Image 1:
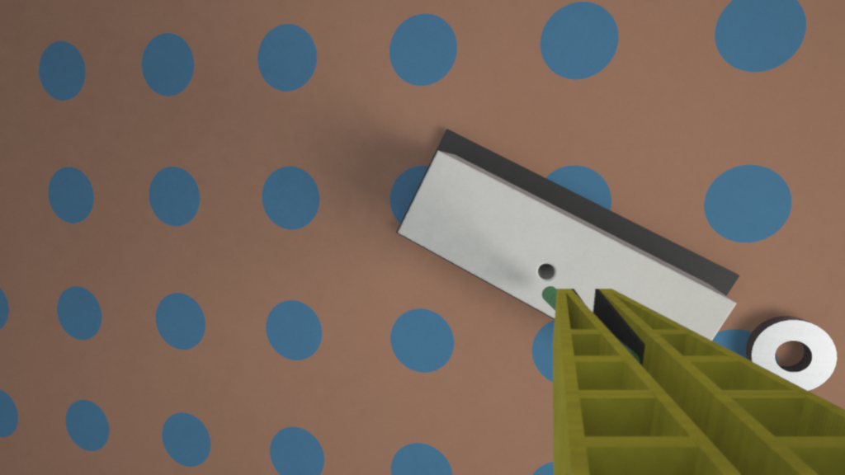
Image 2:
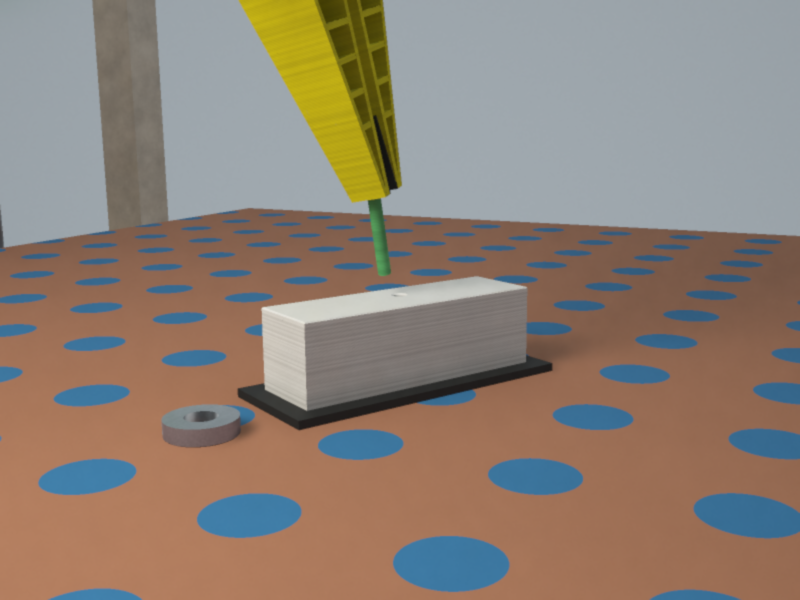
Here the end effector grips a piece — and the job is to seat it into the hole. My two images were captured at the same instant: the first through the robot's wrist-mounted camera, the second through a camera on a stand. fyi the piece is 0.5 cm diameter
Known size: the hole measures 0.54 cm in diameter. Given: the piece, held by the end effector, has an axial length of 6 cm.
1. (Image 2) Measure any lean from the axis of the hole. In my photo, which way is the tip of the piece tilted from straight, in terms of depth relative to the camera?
Away from the camera
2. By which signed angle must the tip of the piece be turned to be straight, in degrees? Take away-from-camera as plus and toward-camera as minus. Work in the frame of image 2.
-12°
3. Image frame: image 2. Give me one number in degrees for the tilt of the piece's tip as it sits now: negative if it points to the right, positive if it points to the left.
-7°
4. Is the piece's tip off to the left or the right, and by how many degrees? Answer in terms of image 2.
The right, 7°
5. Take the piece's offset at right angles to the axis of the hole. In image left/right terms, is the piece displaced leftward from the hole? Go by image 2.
Yes
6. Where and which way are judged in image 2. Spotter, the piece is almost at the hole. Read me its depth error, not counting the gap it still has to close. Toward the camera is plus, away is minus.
-1.3 mm
